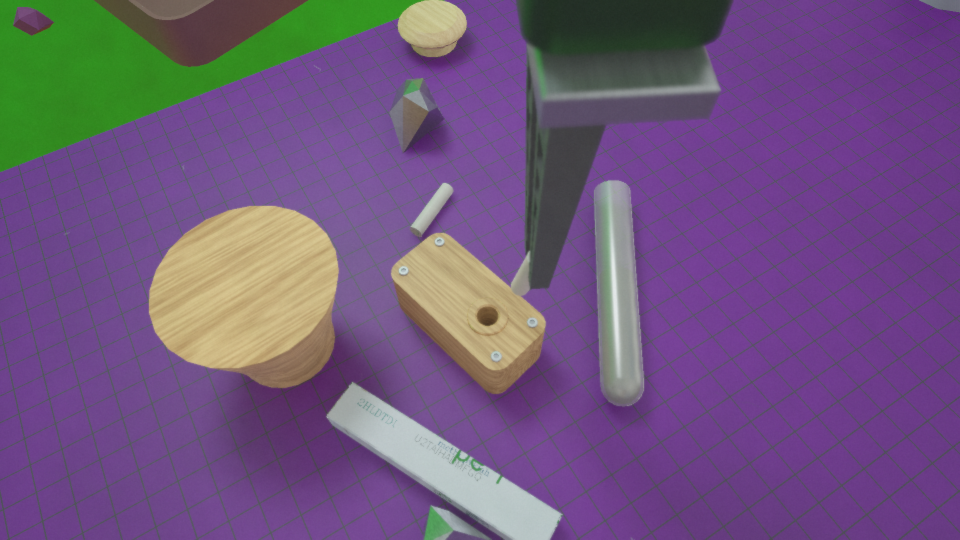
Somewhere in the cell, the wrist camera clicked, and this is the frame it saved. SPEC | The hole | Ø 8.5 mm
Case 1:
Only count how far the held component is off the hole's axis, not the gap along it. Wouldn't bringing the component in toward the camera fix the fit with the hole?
Yes

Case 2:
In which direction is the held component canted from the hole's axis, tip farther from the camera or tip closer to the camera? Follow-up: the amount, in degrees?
11° farther

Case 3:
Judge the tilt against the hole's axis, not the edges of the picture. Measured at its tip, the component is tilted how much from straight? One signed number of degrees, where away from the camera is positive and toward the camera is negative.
+11°

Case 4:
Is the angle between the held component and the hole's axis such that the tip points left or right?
Left

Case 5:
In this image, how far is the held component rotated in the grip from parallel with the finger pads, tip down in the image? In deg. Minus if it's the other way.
-11

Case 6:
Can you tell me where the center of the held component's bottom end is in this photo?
x=519, y=287

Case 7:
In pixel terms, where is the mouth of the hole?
x=487, y=315

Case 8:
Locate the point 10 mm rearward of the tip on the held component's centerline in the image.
x=525, y=278

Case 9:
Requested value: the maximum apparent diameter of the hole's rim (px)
22

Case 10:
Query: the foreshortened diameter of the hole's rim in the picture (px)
19

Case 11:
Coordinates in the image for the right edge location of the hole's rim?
x=498, y=315

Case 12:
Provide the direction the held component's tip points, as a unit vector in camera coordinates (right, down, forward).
[-0.13, 0.33, 0.93]

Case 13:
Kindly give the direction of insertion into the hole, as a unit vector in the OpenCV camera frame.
[0.01, 0.51, 0.86]

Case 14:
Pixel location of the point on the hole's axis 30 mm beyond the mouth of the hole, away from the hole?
x=487, y=276

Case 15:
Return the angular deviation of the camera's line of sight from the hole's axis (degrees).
26

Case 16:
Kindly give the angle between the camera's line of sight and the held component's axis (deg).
21

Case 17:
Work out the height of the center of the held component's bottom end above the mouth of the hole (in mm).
21

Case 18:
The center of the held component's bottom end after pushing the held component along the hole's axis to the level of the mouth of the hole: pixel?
x=517, y=313

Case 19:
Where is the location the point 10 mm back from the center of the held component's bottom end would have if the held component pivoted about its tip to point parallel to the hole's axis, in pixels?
x=521, y=272
